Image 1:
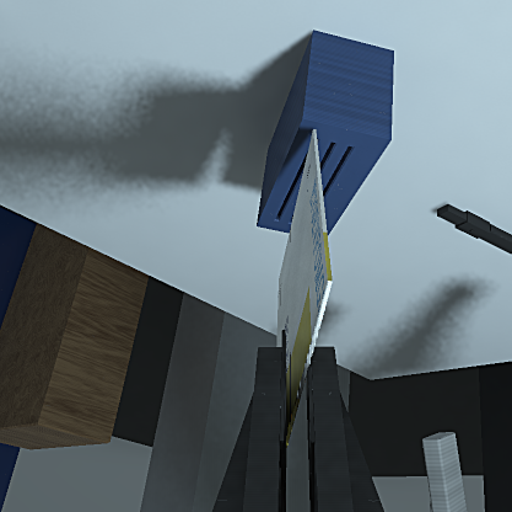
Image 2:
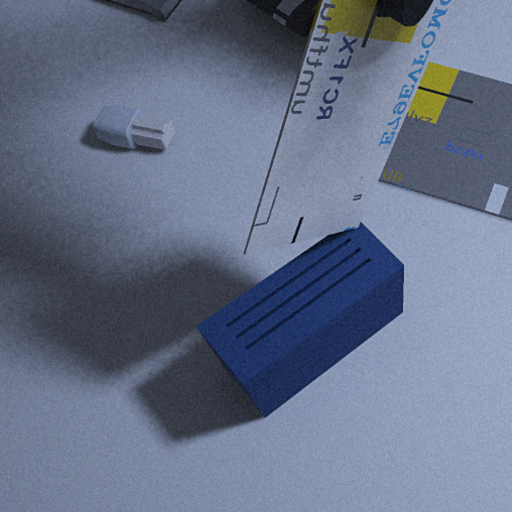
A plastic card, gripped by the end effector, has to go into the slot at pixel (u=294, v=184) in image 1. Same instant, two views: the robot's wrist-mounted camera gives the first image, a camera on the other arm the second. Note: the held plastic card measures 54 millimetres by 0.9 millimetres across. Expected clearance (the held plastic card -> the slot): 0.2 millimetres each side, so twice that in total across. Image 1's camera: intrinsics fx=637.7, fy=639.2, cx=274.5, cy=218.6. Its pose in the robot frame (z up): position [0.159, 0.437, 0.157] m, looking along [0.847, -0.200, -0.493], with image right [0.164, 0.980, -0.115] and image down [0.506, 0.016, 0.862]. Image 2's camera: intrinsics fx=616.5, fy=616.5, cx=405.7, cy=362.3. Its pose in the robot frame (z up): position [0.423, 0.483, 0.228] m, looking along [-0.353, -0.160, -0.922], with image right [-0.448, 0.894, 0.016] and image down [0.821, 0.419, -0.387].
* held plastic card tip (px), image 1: (296, 208)
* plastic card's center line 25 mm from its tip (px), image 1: (296, 246)
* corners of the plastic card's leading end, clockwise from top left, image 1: (312, 133), (315, 133), (282, 276), (279, 275)
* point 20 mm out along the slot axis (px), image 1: (288, 235)
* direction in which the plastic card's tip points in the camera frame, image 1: [0.02, -0.44, 0.90]
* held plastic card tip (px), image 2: (306, 239)
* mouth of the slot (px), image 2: (289, 280)
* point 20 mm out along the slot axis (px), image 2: (279, 249)
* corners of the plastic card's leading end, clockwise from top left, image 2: (246, 253), (353, 227), (355, 228), (248, 254)
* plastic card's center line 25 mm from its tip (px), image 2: (330, 174)
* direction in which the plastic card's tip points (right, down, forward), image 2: [-0.40, 0.69, 0.60]
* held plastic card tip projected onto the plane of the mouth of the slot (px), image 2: (311, 264)
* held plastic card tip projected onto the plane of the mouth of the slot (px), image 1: (300, 168)
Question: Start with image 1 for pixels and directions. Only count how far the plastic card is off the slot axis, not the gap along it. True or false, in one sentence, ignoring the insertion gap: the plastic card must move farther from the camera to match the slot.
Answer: True, it must move farther from the camera.
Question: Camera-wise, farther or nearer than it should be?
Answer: Nearer
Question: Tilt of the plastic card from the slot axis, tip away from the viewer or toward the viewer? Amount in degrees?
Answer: 34 degrees away
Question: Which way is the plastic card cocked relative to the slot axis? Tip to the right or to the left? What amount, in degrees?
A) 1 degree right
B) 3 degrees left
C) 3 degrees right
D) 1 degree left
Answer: B
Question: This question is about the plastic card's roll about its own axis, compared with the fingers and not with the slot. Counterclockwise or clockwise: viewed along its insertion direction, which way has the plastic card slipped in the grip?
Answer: It has slipped clockwise in the grip.
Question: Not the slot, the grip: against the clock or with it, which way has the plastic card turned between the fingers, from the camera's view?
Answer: with
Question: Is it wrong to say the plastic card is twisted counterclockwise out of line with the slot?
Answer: No
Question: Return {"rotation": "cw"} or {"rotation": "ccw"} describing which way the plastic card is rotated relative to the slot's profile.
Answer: {"rotation": "ccw"}
